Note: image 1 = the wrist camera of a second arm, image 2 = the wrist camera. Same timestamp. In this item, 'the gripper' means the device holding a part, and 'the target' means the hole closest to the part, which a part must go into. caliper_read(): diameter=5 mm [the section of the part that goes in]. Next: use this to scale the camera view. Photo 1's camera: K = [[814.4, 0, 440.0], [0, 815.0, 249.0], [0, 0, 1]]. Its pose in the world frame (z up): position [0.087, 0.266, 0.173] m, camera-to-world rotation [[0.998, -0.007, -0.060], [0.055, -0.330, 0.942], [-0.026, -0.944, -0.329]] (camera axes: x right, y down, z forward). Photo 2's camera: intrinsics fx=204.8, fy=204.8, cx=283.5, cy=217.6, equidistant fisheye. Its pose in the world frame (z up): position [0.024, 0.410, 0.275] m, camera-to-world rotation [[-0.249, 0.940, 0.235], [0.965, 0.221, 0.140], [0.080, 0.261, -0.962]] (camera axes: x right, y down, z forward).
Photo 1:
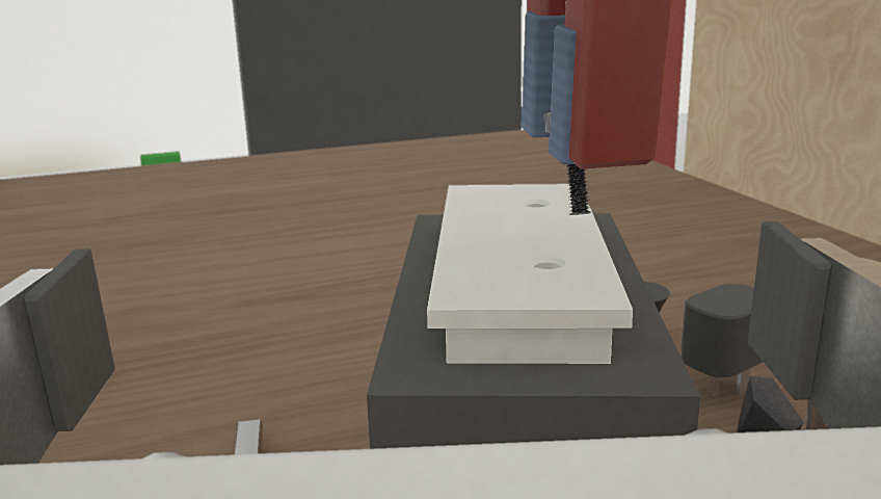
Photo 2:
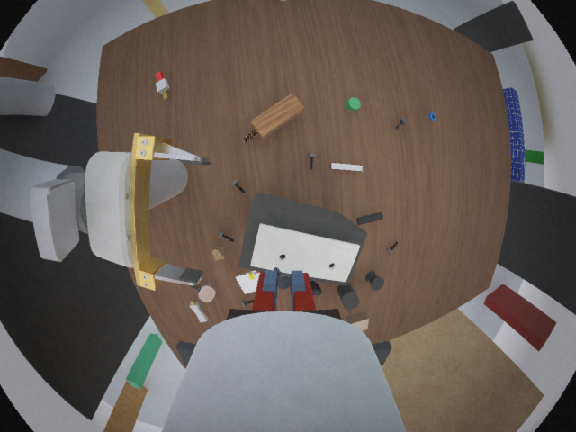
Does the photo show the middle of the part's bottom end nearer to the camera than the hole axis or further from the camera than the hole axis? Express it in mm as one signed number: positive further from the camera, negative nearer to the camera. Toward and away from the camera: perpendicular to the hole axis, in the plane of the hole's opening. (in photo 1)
-5
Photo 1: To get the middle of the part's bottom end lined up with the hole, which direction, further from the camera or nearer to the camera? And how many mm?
5 mm further
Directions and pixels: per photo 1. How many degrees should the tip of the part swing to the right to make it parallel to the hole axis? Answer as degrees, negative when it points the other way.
-6
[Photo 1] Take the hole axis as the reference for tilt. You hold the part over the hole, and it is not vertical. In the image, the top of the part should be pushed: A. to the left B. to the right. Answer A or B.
B
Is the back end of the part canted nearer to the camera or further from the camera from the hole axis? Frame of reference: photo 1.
Further
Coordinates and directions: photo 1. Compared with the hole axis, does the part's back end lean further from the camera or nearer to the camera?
Further
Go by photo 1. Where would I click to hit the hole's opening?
(547, 262)
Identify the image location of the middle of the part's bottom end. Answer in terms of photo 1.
(580, 214)
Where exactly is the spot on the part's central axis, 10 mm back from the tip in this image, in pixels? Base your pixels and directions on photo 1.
(576, 168)
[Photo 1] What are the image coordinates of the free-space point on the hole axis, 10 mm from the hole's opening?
(548, 221)
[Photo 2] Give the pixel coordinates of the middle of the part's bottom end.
(275, 269)
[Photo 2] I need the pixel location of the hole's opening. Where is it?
(282, 257)
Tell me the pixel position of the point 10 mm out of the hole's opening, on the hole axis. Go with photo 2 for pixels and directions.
(283, 262)
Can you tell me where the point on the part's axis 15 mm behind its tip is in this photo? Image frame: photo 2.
(281, 278)
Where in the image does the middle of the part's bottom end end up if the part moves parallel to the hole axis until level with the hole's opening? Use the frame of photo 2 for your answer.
(275, 262)
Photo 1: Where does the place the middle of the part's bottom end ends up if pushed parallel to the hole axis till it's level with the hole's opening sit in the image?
(578, 271)
